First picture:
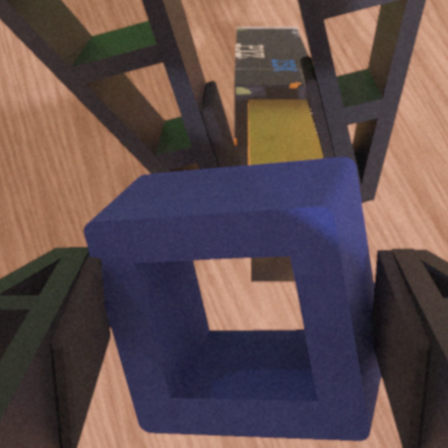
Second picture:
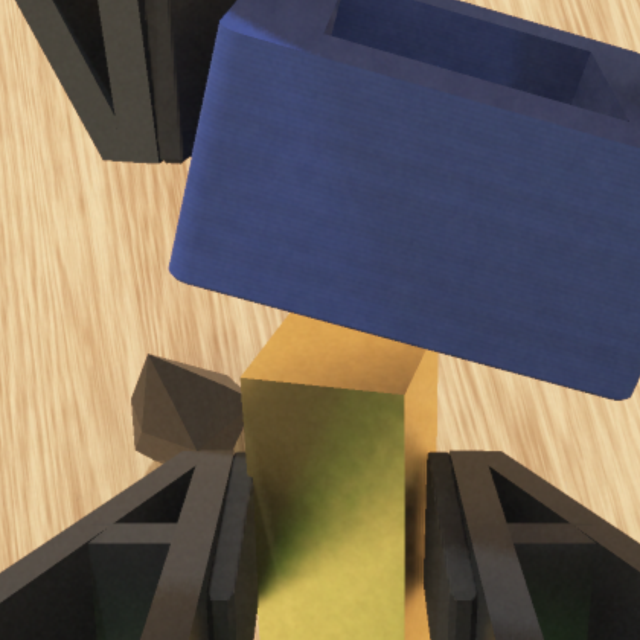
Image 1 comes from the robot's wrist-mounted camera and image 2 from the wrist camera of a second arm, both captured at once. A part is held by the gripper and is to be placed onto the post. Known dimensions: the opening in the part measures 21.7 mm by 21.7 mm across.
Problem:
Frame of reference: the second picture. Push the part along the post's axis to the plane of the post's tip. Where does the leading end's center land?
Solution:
(406, 356)
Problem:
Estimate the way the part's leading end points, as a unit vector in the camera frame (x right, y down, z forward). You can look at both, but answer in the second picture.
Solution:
[-0.26, 0.84, 0.47]
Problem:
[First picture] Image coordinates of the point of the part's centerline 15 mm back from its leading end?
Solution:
(232, 320)
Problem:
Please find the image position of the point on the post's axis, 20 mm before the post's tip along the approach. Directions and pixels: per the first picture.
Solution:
(302, 304)
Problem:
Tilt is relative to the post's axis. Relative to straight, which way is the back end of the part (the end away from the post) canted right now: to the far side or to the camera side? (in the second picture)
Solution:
Camera side
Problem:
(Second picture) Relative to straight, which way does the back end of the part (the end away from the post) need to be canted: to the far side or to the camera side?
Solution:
Far side
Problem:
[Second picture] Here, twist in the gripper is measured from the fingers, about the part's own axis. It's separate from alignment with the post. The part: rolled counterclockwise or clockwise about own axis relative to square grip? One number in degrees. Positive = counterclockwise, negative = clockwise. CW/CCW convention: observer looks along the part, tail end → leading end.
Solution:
+12
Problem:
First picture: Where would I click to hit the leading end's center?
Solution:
(260, 269)
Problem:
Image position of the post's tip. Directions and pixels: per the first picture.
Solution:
(294, 243)
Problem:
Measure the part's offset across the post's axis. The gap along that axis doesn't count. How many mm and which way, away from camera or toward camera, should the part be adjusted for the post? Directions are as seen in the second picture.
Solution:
2 mm away from the camera.
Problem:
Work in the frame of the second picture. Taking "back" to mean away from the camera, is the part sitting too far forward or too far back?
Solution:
too far forward
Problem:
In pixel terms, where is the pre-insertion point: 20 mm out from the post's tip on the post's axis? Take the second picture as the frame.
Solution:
(337, 127)
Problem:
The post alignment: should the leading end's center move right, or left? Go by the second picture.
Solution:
left
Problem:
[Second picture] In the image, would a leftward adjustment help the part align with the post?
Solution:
Yes
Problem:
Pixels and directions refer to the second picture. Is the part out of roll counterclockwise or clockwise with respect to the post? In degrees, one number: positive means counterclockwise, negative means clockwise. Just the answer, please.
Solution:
+11
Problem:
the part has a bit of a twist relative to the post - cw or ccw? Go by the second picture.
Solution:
ccw
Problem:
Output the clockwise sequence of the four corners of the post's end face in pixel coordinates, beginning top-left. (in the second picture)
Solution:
(291, 310), (438, 323), (404, 394), (240, 377)
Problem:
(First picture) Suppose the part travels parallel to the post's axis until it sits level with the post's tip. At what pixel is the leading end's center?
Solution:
(259, 242)
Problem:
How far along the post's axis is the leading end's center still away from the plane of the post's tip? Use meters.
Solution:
0.010 m
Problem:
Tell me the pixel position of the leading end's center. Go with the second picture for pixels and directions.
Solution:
(406, 252)
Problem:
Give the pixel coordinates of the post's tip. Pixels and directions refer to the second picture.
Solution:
(343, 349)
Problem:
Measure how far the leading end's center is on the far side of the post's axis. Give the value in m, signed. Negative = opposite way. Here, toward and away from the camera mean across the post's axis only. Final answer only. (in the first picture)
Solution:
-0.001
